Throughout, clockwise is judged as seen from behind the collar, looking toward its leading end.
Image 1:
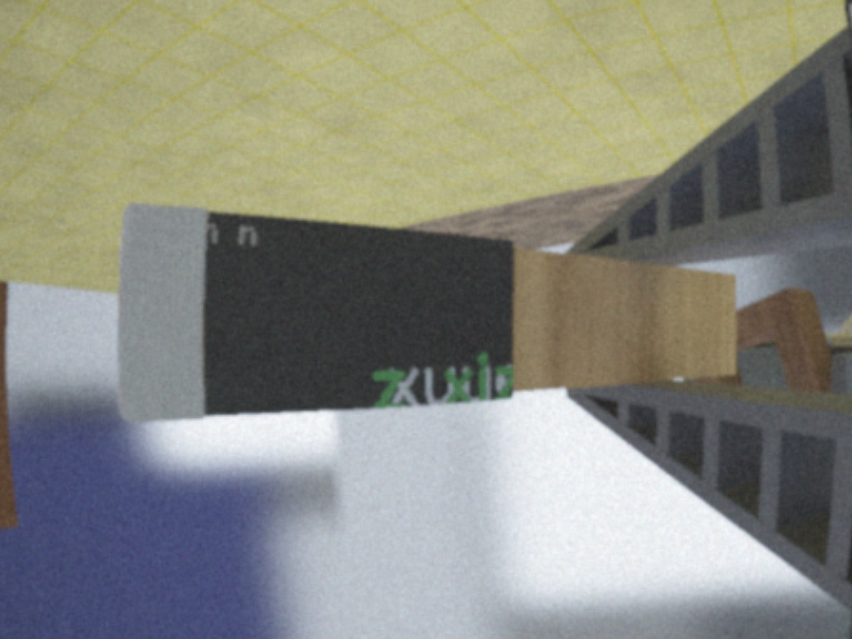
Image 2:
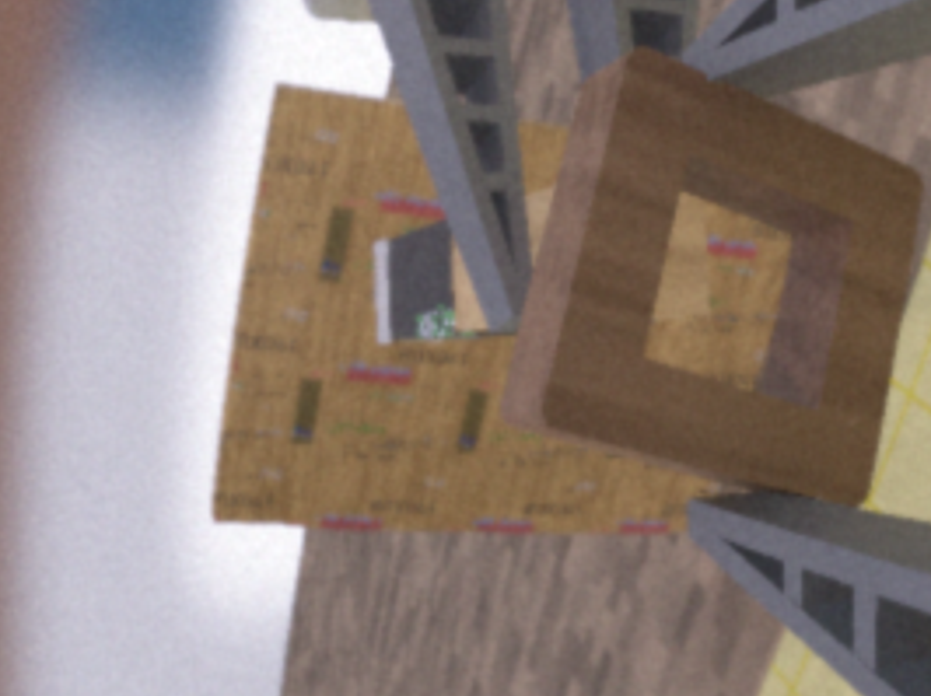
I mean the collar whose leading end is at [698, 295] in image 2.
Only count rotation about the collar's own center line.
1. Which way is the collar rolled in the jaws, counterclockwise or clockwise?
clockwise
